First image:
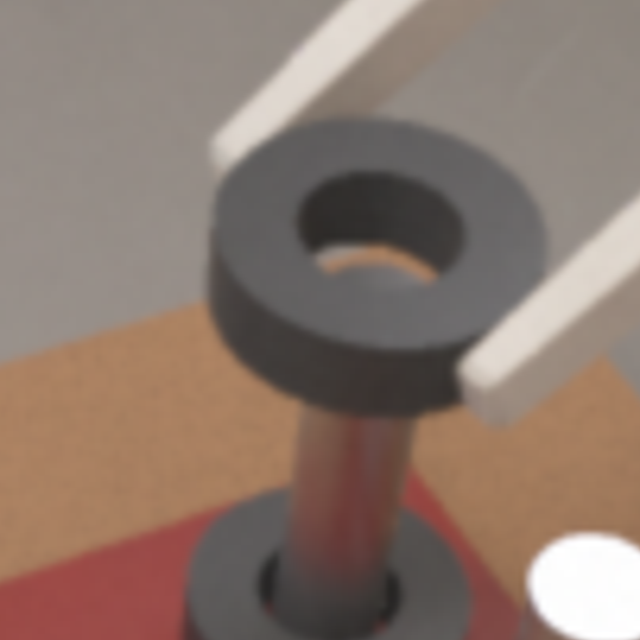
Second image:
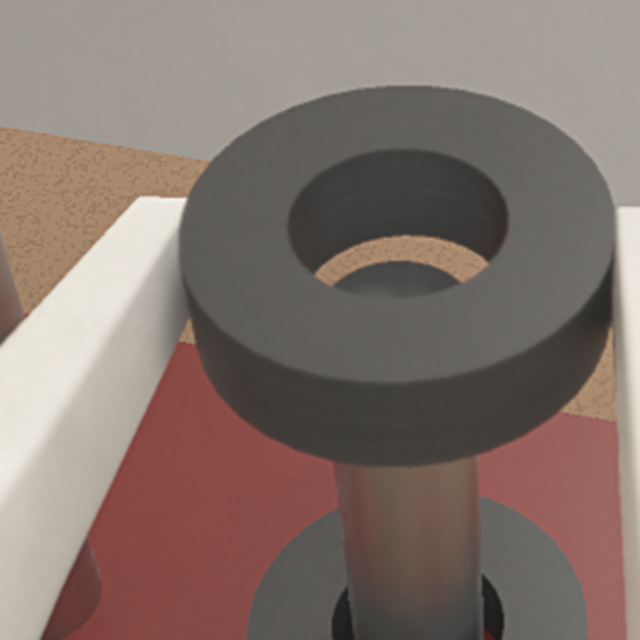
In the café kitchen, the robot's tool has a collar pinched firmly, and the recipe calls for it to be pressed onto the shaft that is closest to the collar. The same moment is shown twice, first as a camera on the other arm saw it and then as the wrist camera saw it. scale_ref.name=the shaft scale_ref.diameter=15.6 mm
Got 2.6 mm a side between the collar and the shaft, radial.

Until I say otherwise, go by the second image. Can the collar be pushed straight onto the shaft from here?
Yes. It's lined up and straight, so guide it straight on.

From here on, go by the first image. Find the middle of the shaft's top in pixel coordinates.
[377, 304]

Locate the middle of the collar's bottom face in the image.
[368, 302]

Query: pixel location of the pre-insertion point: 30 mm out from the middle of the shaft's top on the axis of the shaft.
[411, 104]

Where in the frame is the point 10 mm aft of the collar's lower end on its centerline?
[379, 239]

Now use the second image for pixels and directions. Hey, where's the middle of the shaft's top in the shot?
[395, 315]

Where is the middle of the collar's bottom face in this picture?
[404, 307]

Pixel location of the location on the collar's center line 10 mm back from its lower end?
[399, 234]

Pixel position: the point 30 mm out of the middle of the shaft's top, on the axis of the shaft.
[378, 72]

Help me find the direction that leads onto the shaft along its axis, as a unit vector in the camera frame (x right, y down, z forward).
[-0.01, 0.72, 0.70]

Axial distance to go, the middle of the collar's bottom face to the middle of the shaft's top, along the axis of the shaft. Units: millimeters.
0.1 mm

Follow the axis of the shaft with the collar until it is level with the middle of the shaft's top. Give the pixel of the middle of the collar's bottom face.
[404, 308]

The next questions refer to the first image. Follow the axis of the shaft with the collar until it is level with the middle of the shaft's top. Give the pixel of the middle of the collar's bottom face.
[368, 303]
